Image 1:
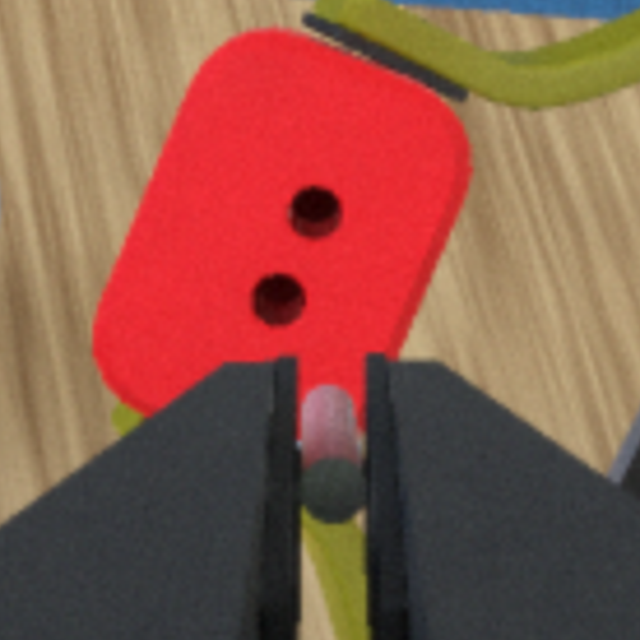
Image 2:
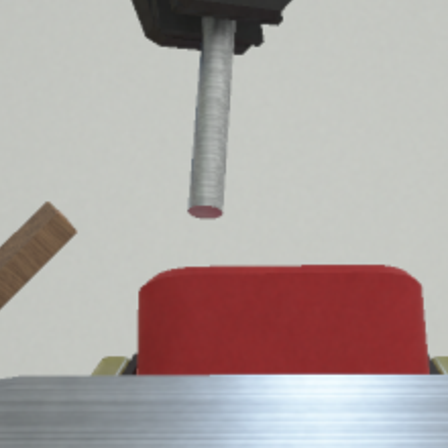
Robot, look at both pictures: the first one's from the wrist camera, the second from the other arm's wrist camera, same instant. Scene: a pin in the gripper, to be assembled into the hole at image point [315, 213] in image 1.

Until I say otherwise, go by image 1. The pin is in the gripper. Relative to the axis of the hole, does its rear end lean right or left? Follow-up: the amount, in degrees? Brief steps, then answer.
Tip at (327, 411)
30 mm back along its center line: (332, 475)
If it were straight, that would be at (329, 510)
The difference has a component of 2.7 px right
At about 15.34 px/mm, that's 2.7 / 15.34 = 0.2 mm
Its rear end leans asin(0.2 / 30) = 0° that way
Answer: 0°

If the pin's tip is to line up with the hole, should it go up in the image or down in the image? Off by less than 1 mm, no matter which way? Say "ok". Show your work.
Tip at (327, 411), hole at (315, 213)
Gap along the axis ≈ 8.0 mm
Pushed straight in, it lands at (327, 391)
Its miss has a component of 177.7 px down in the image
Scale that way ≈ 11.88 px/mm
Offset = 177.7 / 11.88 = 15.0 mm
Answer: Up

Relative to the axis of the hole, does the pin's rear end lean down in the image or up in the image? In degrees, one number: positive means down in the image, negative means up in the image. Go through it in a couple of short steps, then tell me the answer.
Tip at (327, 411)
30 mm back along its center line: (332, 475)
If it were straight, that would be at (329, 510)
The difference has a component of 34.5 px up in the image
At about 15.11 px/mm, that's 34.5 / 15.11 = 2.3 mm
Its rear end leans asin(2.3 / 30) = 4° that way, so its tip points down in the image
Answer: -4

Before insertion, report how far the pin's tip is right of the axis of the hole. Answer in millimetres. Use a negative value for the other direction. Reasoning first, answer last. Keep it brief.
Tip at (327, 411), hole at (315, 213)
Gap along the axis ≈ 8.0 mm
Pushed straight in, it lands at (327, 391)
Its miss has a component of 12.2 px right
Scale that way ≈ 11.98 px/mm
Offset = 12.2 / 11.98 = 1.0 mm
Answer: 1.0
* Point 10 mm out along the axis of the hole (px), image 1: (314, 228)
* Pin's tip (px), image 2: (205, 212)
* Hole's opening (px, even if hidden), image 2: (312, 290)
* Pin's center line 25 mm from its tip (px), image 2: (217, 38)
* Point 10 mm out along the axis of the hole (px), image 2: (308, 216)
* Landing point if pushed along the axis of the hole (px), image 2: (205, 274)
